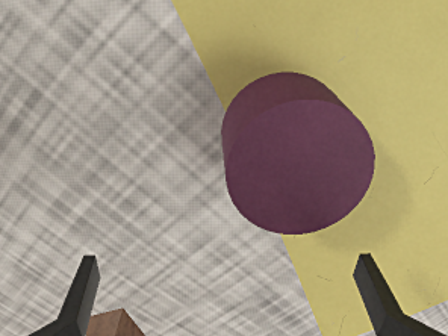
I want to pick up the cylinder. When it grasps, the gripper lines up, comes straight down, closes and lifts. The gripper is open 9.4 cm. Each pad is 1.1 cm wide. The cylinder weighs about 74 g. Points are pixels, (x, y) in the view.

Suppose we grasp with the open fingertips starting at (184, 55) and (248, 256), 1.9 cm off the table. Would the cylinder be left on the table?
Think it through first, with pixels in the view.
Way in: clear.
The fingers overlap it by 1.6 cm from their tips.
They meet a corner or a slope.
That's too steep for friction to hold.
Answer: Yes.
